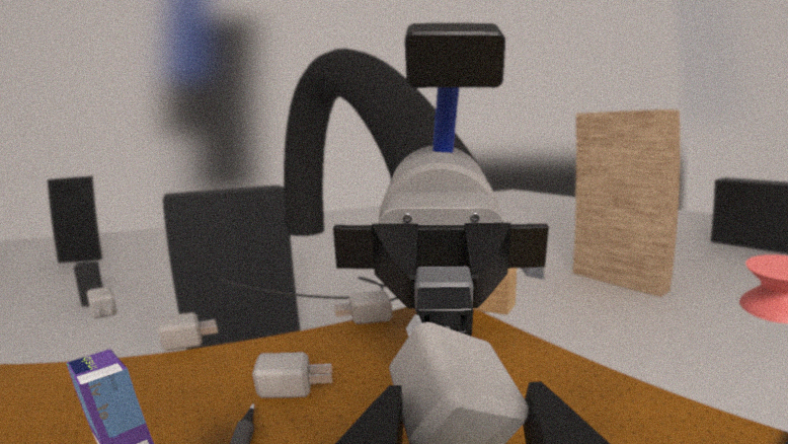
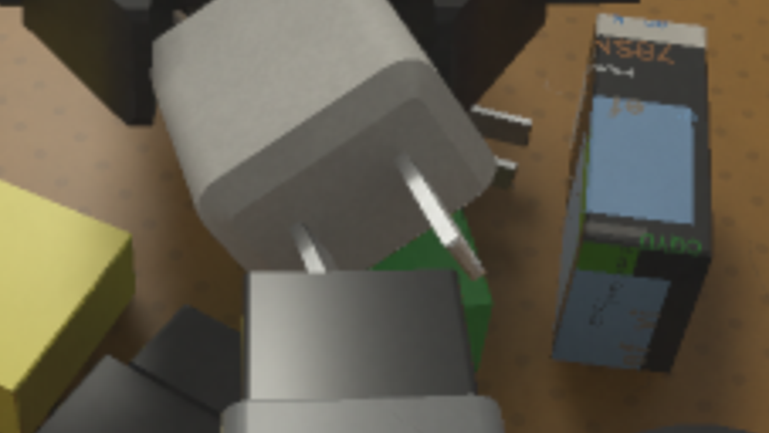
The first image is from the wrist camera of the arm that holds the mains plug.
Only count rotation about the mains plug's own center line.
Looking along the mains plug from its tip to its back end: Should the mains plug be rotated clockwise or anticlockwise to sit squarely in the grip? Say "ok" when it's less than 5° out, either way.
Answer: clockwise
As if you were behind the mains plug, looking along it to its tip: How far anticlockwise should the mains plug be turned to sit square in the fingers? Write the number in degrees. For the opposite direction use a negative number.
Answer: 31.5
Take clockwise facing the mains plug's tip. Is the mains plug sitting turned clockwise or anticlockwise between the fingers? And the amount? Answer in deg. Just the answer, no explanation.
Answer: 31.5° anticlockwise
